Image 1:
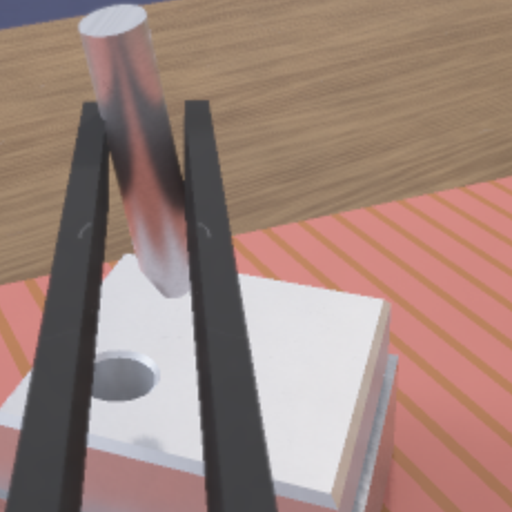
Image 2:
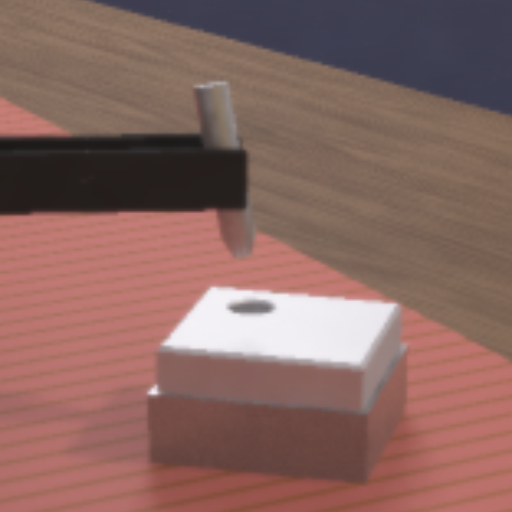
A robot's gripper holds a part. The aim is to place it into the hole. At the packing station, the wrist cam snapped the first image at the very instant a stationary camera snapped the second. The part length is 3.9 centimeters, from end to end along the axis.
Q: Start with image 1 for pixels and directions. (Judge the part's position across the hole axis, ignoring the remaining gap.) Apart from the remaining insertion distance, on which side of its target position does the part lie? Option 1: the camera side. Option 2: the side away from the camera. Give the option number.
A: 1

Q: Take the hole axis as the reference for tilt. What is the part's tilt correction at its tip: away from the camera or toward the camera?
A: The tip needs 10° toward the camera.

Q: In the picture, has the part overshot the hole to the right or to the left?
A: It has overshot to the right.

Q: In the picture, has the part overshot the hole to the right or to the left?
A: It has overshot to the right.

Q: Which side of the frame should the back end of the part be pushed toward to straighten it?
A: Right

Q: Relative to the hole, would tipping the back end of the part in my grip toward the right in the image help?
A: Yes

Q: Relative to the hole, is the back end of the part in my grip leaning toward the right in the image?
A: No
